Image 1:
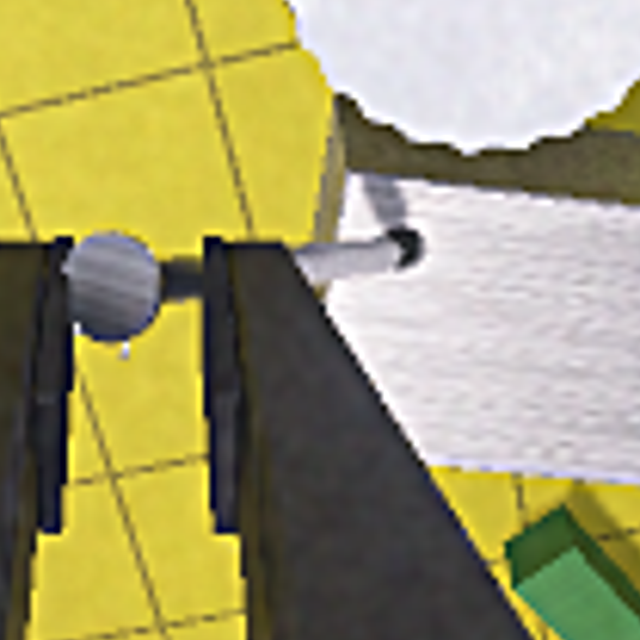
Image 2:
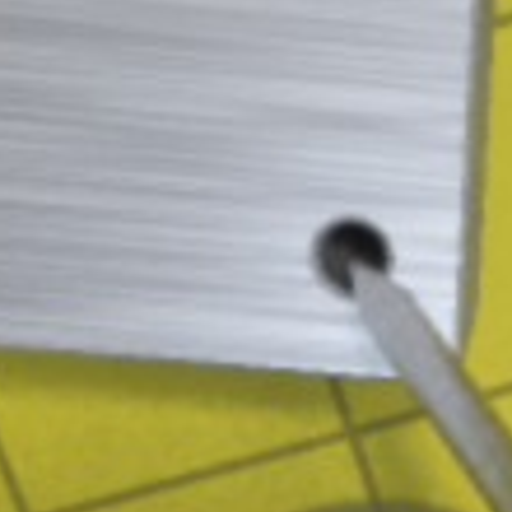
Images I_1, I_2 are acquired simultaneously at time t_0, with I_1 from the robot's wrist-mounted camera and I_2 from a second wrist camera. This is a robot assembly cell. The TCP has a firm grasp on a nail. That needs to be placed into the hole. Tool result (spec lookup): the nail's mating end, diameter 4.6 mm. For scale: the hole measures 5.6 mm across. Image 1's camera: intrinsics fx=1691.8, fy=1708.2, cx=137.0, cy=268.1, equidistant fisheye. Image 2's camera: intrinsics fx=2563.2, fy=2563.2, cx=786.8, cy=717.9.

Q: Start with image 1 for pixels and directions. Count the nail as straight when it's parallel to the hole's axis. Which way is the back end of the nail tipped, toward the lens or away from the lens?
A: Toward the lens
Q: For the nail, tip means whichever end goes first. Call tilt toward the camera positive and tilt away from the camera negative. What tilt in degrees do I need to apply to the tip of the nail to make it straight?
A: +29°
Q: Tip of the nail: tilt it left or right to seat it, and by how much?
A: Left by 20°
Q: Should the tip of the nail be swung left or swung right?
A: It should be swung left.
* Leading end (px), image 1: (400, 252)
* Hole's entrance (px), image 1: (401, 248)
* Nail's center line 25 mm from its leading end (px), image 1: (328, 261)
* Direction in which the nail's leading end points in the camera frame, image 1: [0.48, -0.05, 0.87]
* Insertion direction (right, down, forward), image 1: [0.05, -0.45, 0.89]
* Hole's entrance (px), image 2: (351, 258)
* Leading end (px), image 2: (353, 262)
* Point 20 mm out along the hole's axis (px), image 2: (322, 322)
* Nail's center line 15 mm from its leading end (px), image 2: (428, 368)
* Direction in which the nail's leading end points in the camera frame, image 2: [-0.48, -0.64, 0.59]
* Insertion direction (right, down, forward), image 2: [-0.05, -0.40, 0.92]
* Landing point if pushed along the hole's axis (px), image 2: (355, 258)
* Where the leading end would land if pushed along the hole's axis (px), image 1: (399, 248)
